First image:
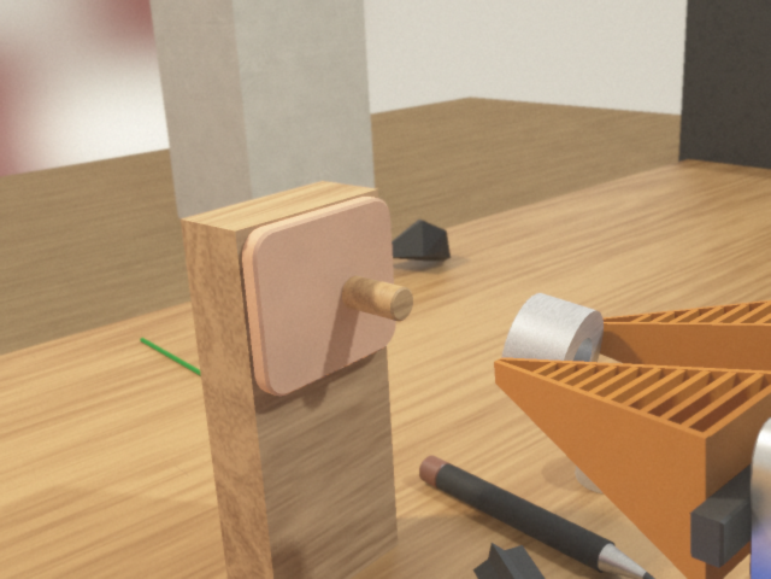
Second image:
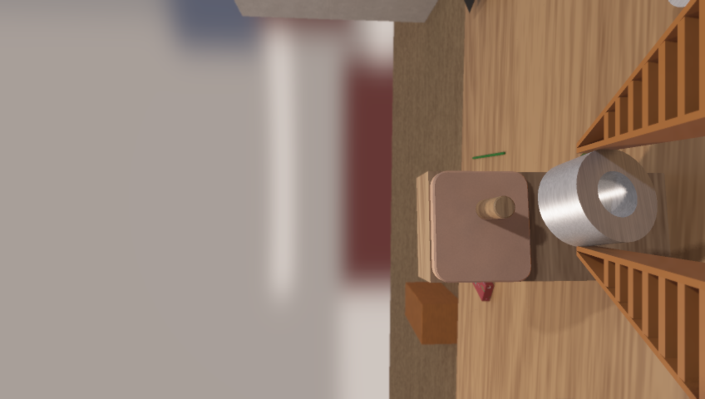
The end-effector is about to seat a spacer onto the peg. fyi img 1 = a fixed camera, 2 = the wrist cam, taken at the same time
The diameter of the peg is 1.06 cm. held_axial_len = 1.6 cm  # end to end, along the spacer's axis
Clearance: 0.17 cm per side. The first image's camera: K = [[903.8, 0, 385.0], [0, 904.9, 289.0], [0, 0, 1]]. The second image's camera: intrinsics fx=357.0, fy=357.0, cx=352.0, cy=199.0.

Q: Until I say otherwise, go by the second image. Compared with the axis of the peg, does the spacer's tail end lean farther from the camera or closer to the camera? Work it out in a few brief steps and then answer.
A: Leading end at (574, 204)
10 mm back along its center line: (599, 198)
If it were straight, that would be at (596, 202)
The difference has a component of 5.0 px farther from the camera
At about 3.04 px/mm, that's 5.0 / 3.04 = 1.6 mm
Its tail end leans asin(1.6 / 10) = 9° that way, so its leading end points closer to the camera
Final answer: Farther
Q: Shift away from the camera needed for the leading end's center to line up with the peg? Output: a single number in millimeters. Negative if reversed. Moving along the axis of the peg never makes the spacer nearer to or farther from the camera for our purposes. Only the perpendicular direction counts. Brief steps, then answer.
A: The second image: leading end at (574, 204), peg at (504, 206)
The first image: leading end at (524, 344), peg at (403, 304)
Let g be the gap along the axis, d the offset away from the second image's camera, and s the offset downward in the second image
s ≈ 2.2 mm
In the second image it looks 21.5 mm out along the axis: 0.46 g + 0.89 d - 0.01 s = 21.5
In the first image it looks 34.1 mm out along the axis: 0.78 g + 0.34 d - 0.53 s = 34.1
Solving: g = 44.8 mm, d = 1.1 mm
Final answer: -1.1
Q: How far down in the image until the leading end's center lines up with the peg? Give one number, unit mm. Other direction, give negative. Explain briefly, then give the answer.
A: Leading end at (574, 204), peg at (504, 206)
Gap along the axis ≈ 44.7 mm
Pushed straight on, it lands at (508, 211)
Its miss has a component of 4.7 px down in the image
Scale that way ≈ 2.16 px/mm
Offset = 4.7 / 2.16 = 2.2 mm
Final answer: -2.2
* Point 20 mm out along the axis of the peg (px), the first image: (456, 318)
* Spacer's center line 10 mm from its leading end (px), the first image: (559, 356)
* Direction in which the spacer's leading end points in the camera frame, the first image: [-0.82, -0.28, 0.50]
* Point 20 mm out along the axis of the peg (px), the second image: (528, 203)
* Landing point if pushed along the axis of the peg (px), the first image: (399, 311)
